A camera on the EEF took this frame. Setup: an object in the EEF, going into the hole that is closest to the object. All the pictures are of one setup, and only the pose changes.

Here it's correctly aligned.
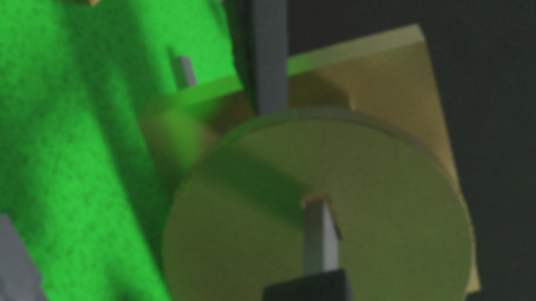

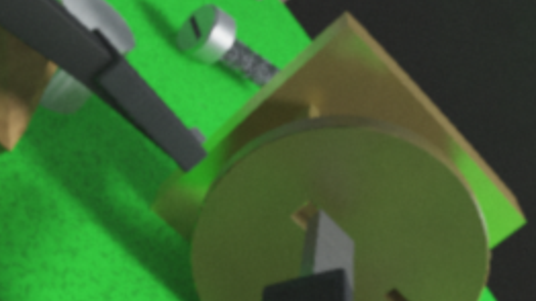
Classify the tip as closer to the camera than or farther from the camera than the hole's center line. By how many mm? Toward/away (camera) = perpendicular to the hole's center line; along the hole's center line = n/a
closer, 2.6 mm
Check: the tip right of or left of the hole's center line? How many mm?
right, 2.4 mm
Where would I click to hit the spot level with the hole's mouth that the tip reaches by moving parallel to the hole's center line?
[330, 215]
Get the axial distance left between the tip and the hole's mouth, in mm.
7.0 mm
